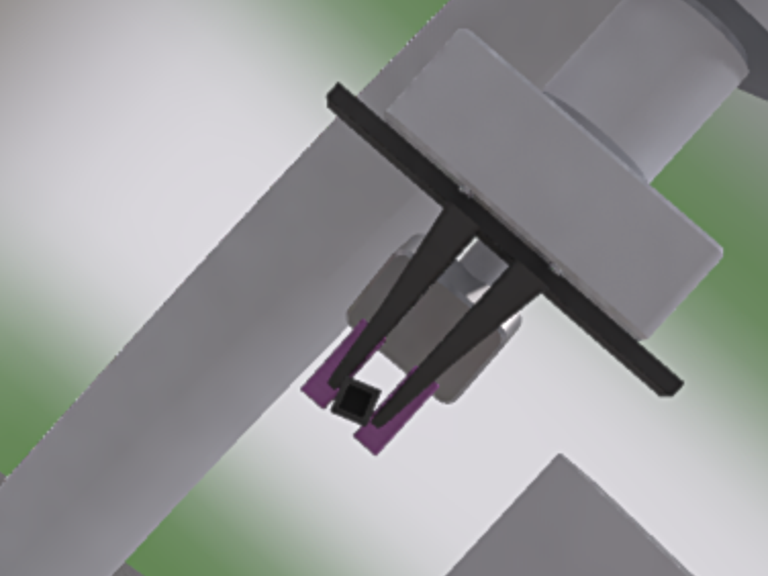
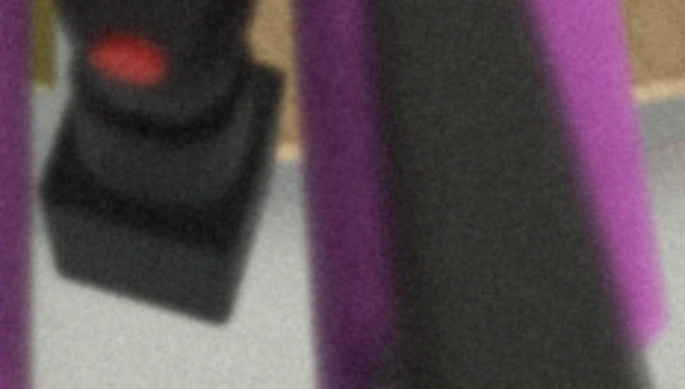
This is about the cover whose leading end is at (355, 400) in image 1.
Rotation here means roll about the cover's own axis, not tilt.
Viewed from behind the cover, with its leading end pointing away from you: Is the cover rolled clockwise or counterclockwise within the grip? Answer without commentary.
clockwise
